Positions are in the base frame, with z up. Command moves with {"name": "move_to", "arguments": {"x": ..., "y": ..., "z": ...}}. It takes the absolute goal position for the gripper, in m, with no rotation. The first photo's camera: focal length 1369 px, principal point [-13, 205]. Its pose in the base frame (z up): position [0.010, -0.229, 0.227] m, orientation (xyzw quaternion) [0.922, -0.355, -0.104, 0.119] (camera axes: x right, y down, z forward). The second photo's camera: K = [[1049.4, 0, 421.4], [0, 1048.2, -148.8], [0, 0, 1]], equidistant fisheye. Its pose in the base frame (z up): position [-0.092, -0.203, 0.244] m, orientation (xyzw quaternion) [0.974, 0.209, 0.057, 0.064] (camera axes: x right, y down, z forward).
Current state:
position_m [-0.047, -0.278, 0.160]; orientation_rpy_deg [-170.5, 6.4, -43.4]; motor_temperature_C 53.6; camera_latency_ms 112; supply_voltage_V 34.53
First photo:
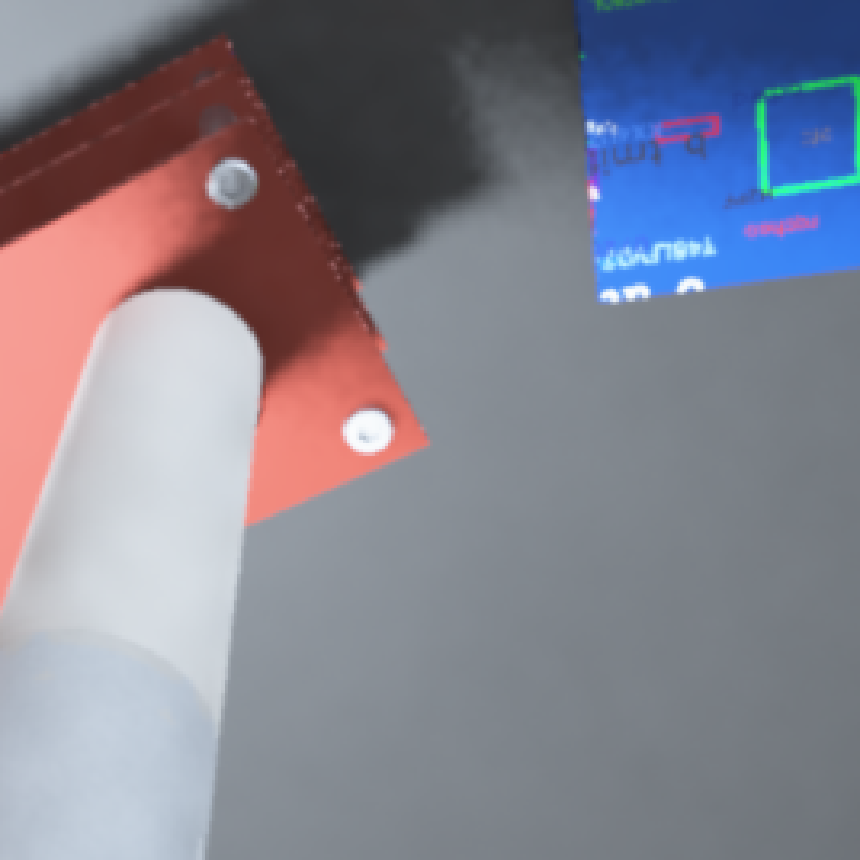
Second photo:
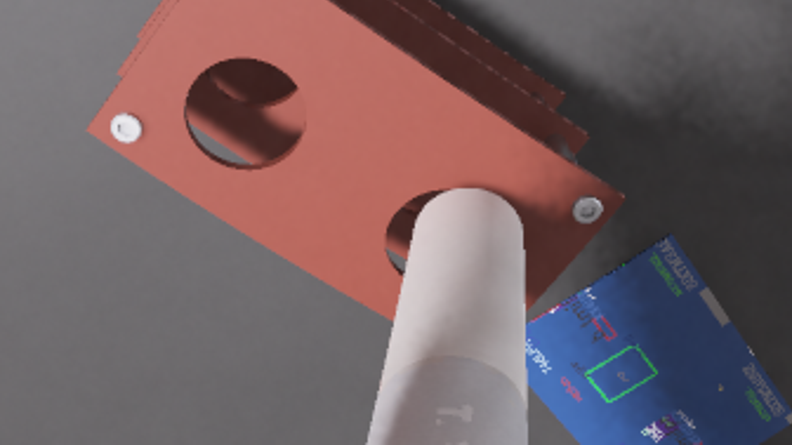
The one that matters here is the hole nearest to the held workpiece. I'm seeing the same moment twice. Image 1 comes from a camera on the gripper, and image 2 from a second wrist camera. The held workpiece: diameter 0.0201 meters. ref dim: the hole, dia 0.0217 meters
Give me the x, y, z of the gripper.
[-0.047, -0.278, 0.160]
